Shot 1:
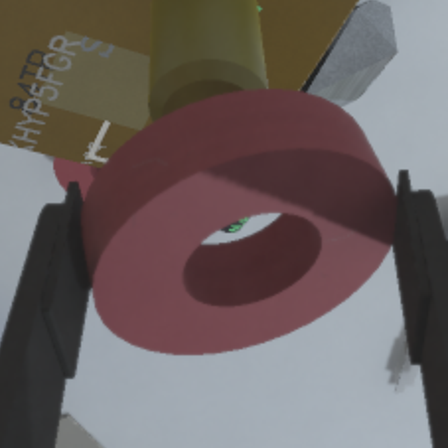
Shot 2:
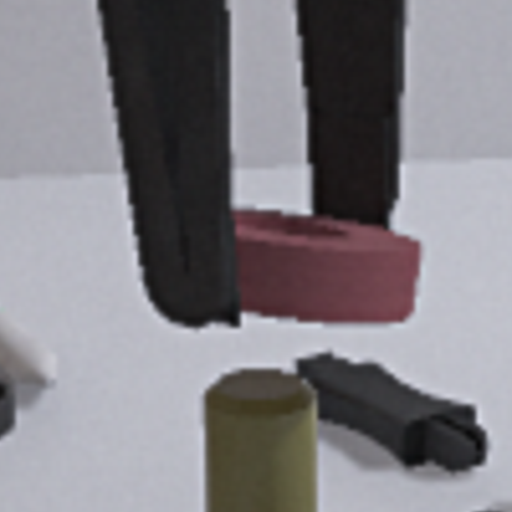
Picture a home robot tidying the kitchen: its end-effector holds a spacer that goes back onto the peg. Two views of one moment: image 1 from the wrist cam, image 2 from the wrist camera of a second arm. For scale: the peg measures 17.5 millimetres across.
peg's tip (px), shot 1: (209, 115)
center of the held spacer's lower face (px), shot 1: (231, 199)
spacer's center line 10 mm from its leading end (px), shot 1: (252, 258)
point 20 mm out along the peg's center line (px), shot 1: (215, 224)
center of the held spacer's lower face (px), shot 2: (281, 296)
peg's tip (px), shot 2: (259, 383)
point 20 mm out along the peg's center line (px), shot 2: (257, 258)
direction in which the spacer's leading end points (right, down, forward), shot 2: [-0.12, 0.97, 0.23]
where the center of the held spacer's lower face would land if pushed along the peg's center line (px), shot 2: (282, 382)
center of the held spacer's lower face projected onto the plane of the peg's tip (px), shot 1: (226, 127)

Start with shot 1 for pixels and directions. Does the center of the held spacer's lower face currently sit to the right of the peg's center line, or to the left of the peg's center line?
right

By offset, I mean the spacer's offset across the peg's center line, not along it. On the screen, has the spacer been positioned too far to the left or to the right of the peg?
It has been positioned too far to the right.

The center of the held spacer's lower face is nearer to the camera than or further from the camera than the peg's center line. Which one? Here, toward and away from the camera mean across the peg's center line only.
further

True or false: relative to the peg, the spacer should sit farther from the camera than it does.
False

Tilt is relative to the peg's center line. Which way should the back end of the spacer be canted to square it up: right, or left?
It should be canted left.

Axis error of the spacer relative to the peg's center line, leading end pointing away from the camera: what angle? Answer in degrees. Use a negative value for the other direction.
-1

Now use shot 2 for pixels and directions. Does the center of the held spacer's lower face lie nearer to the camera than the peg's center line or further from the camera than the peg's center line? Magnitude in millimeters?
0 mm

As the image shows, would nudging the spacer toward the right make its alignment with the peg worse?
Yes

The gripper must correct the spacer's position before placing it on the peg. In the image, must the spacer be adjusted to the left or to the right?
To the left
